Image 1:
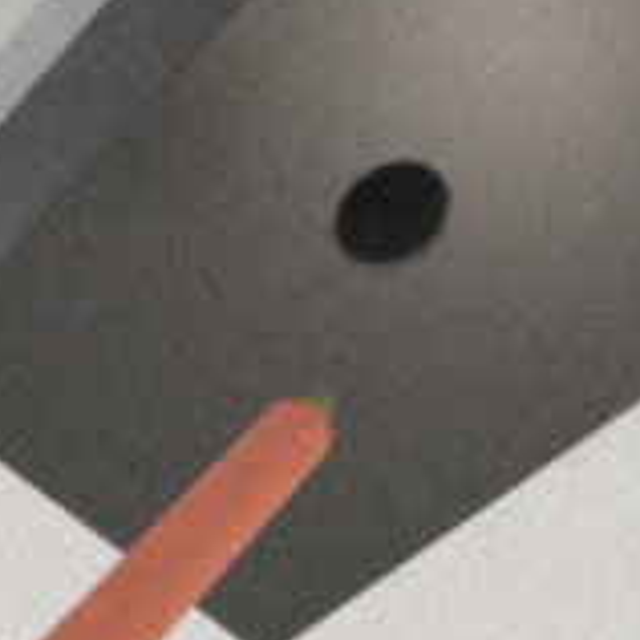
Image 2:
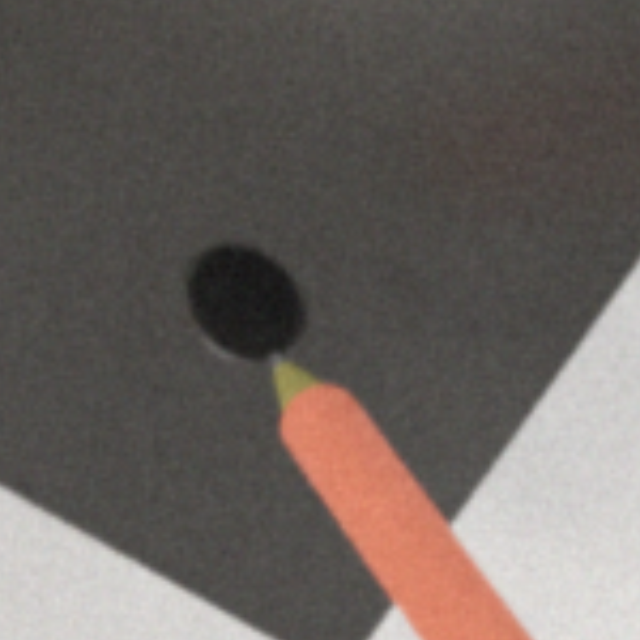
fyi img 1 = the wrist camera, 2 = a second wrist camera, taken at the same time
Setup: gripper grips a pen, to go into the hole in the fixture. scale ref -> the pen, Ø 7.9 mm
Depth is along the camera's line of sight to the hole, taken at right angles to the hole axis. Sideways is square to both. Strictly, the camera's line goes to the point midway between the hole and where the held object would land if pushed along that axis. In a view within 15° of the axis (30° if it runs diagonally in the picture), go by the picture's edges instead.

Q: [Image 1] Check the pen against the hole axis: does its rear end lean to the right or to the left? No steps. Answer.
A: left
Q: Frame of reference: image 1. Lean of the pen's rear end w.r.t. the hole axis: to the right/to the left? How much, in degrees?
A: left, 20 degrees
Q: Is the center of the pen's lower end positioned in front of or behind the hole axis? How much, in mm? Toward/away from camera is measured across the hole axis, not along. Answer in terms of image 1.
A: behind, 0.3 mm
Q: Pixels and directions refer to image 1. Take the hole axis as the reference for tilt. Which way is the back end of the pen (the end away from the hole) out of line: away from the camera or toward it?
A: Toward it
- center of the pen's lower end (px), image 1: [331, 394]
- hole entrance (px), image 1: [391, 217]
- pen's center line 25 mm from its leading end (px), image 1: [257, 474]
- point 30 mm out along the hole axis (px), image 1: [439, 341]
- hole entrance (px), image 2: [244, 307]
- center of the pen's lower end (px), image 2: [274, 357]
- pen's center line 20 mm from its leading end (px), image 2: [348, 460]
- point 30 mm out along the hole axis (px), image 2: [185, 414]
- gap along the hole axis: 31.5 mm
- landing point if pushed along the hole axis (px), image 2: [325, 250]
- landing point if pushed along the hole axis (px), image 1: [295, 261]
